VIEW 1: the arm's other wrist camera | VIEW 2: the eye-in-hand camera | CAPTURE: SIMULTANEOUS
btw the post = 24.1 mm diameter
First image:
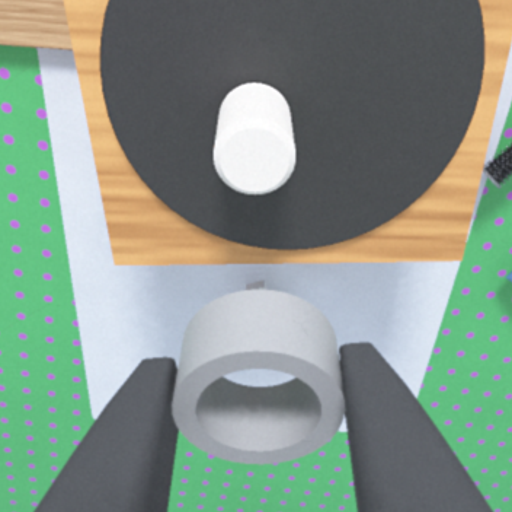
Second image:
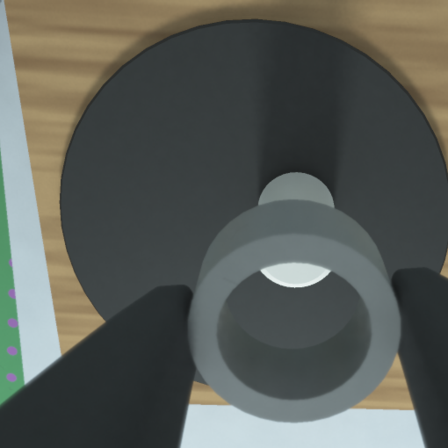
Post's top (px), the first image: [254, 160]
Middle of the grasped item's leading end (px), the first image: [259, 348]
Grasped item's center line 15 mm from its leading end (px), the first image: [259, 400]
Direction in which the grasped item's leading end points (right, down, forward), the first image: [-0.01, -0.61, 0.79]
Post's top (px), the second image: [295, 251]
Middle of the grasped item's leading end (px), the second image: [292, 289]
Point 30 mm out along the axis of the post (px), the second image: [295, 300]
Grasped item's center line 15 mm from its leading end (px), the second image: [293, 326]
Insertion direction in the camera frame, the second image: [0.02, -0.49, 0.87]
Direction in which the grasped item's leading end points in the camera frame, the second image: [0.00, -0.46, 0.89]
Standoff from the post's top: 61 mm
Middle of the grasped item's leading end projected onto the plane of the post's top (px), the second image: [294, 187]
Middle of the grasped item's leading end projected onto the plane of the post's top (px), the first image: [258, 214]
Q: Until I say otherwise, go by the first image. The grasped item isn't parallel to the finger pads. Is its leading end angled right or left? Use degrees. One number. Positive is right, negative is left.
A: 0
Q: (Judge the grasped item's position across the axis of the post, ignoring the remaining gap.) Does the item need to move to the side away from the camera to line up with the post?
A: No
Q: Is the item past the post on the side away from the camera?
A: Yes
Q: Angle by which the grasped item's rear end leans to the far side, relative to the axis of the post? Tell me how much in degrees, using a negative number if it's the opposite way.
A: +2
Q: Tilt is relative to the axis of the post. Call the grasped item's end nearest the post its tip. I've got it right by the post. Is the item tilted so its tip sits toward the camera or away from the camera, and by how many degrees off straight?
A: Tip toward the camera, 2°
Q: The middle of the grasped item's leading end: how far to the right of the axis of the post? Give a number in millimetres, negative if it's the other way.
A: +1
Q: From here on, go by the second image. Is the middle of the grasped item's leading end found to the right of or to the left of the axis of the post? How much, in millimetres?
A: Left, 1 mm
